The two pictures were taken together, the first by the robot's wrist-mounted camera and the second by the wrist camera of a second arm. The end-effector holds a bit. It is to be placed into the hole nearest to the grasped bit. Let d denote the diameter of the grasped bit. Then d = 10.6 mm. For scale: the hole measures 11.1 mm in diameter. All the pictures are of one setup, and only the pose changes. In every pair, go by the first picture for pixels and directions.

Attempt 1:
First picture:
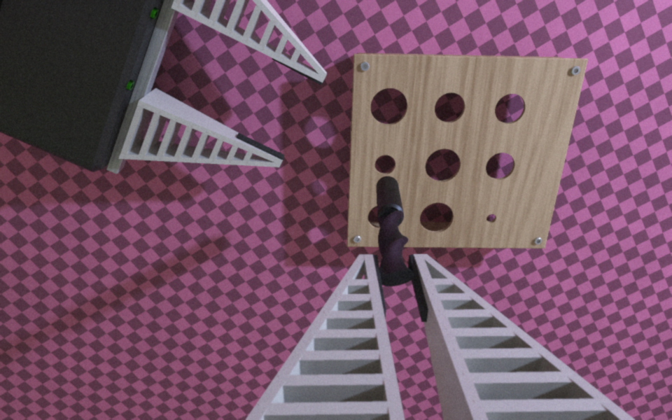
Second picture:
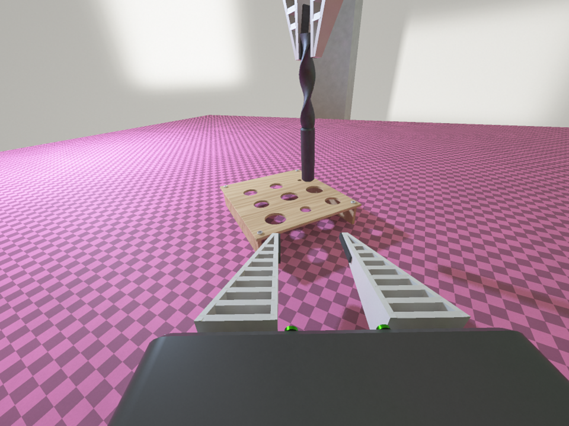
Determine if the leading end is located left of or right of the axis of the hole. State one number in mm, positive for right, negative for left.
-2.3

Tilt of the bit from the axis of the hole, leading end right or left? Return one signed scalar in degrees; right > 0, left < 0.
+3
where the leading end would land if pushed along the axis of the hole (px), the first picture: (380, 165)
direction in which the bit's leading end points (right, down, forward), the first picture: [0.07, -0.33, 0.94]

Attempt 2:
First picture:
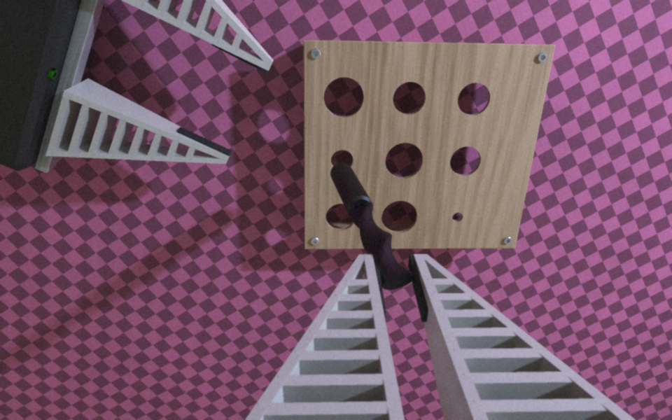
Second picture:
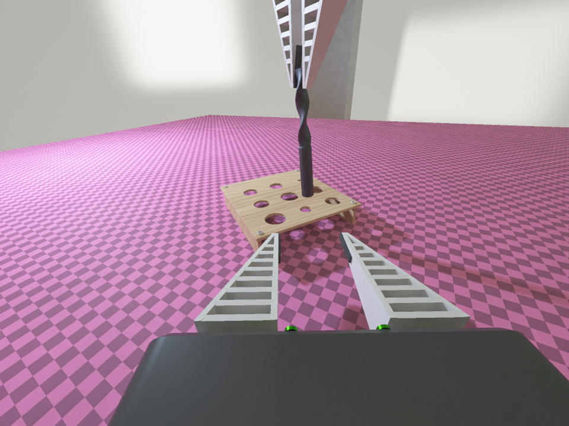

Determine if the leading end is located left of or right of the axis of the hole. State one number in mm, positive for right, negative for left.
-1.5

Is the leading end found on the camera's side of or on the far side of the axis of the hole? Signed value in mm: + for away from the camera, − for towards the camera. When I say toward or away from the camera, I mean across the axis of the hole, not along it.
+0.8

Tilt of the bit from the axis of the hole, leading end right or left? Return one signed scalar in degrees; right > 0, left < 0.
-7
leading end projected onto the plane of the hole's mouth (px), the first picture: (339, 162)
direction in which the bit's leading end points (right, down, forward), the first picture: [-0.17, -0.41, 0.90]
